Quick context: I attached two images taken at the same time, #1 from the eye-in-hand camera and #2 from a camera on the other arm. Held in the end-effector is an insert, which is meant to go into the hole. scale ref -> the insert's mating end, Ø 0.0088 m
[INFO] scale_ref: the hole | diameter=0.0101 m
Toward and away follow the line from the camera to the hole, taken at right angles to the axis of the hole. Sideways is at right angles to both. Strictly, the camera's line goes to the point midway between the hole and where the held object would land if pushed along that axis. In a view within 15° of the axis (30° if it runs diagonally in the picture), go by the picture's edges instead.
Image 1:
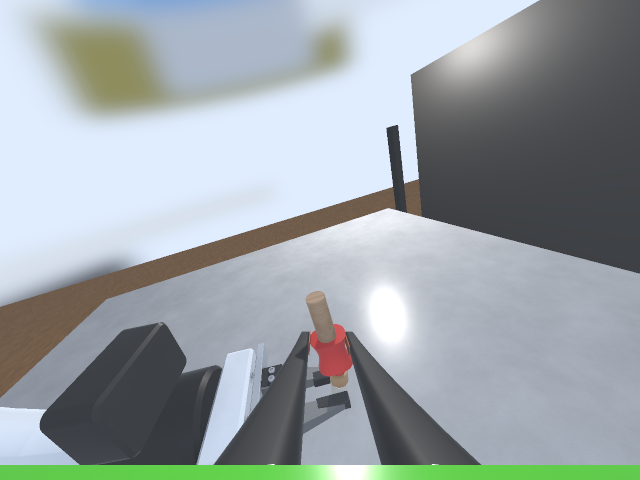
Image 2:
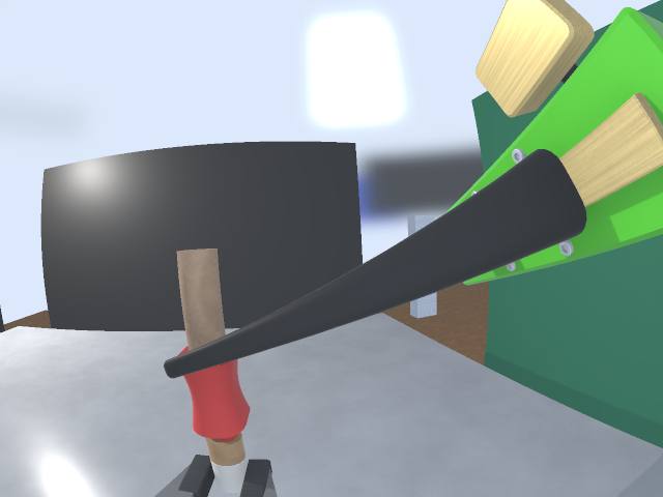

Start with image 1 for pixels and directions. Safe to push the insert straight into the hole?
No. Swing the insert's rear end 8.3° right, pivoting on its tip. Shift the insert 1.4 mm farther from the camera. Then push it straight in.

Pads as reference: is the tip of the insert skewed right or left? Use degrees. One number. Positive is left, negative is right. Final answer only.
-14.7
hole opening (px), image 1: [338, 370]
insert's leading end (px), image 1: [338, 371]
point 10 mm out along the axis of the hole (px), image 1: [337, 359]
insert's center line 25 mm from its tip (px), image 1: [330, 345]
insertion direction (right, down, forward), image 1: [0.11, 0.92, 0.36]
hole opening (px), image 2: [223, 435]
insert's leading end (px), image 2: [226, 434]
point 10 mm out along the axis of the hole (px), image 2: [219, 412]
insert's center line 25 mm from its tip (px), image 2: [213, 376]
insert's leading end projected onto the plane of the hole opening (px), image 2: [227, 436]
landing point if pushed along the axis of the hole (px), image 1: [338, 371]
